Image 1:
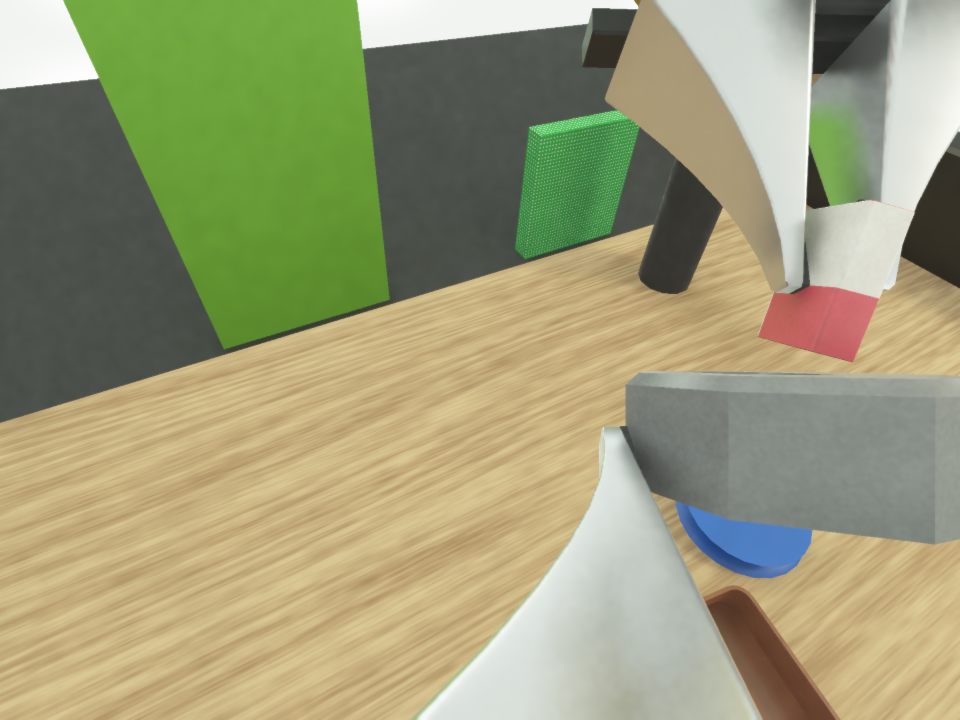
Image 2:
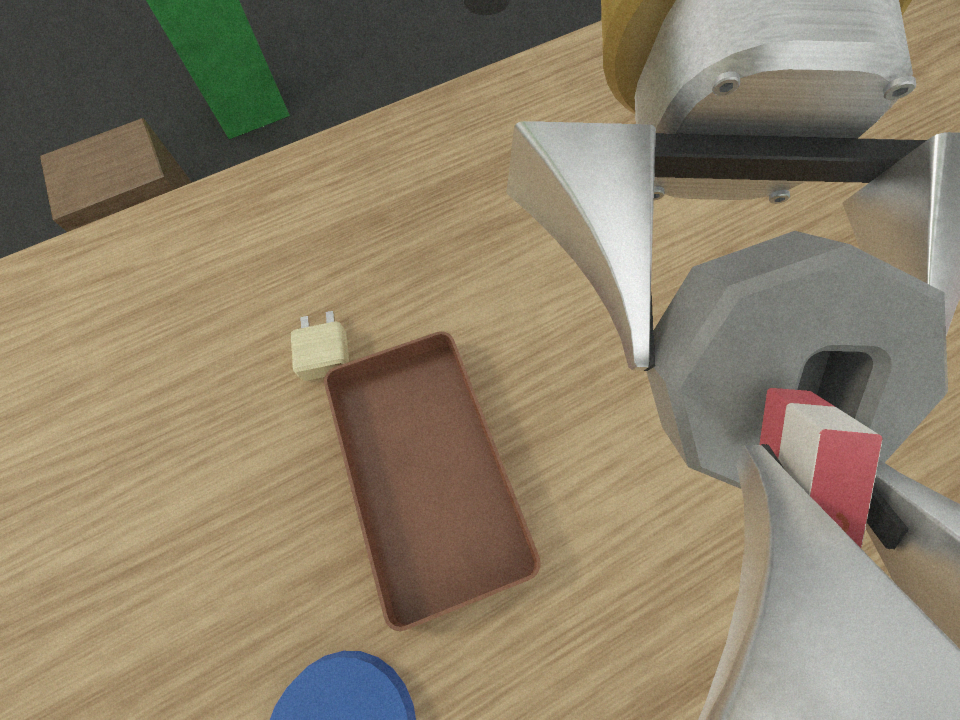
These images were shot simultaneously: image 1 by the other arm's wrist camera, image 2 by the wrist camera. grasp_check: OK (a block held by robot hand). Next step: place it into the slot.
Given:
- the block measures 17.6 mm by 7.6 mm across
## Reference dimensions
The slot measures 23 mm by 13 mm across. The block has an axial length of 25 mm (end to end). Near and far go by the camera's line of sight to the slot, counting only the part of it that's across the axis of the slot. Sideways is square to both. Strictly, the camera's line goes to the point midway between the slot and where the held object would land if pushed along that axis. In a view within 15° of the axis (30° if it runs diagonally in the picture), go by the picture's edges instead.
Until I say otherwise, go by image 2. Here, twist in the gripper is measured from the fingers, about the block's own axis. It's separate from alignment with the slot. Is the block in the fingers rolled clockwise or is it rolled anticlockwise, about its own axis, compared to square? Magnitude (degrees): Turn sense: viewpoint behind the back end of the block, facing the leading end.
1° clockwise

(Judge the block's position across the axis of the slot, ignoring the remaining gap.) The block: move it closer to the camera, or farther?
Farther

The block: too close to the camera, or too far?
Too close

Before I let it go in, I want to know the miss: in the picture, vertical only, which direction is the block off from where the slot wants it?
Down

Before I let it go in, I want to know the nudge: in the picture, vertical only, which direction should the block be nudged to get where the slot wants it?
Up

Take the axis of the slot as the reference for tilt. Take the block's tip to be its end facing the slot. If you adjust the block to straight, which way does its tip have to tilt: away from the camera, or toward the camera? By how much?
Toward the camera, 18 degrees

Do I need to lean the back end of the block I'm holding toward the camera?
No.

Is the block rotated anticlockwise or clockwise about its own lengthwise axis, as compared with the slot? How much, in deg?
1° anticlockwise

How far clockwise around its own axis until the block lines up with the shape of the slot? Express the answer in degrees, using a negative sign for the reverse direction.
1
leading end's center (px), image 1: (800, 348)
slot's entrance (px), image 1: (748, 372)
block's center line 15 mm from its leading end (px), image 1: (832, 267)
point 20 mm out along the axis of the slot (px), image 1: (748, 259)
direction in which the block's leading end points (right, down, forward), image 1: [-0.25, 0.95, 0.19]
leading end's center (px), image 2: (783, 434)
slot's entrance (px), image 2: (832, 409)
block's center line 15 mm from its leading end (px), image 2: (814, 464)
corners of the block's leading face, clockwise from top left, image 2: (767, 387), (813, 391), (799, 480), (754, 475)
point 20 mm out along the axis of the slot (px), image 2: (913, 469)
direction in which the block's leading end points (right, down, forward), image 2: [0.26, -0.18, 0.95]
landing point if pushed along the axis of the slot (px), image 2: (770, 422)
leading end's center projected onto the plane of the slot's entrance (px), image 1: (800, 373)

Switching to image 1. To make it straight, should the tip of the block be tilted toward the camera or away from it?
The tip should be tilted 3° toward the camera.

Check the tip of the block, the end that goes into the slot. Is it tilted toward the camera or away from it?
Away from it
